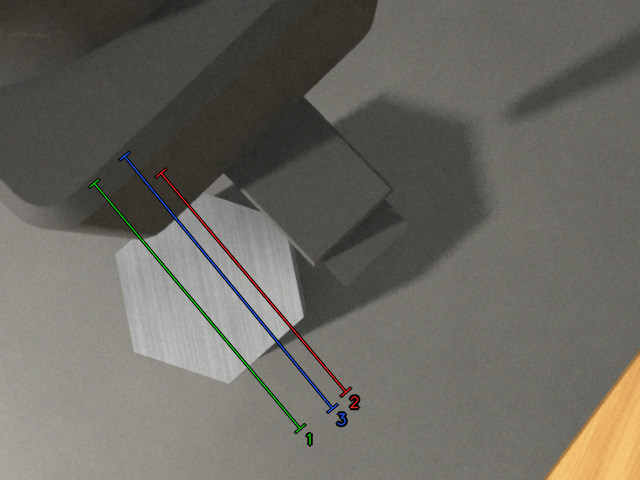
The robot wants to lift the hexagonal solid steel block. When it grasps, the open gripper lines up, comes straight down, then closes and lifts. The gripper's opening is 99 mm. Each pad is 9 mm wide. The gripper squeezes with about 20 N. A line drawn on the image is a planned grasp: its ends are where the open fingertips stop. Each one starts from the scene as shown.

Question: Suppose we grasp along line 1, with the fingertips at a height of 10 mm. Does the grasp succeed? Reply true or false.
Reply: true

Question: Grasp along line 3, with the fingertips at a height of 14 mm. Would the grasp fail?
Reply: No
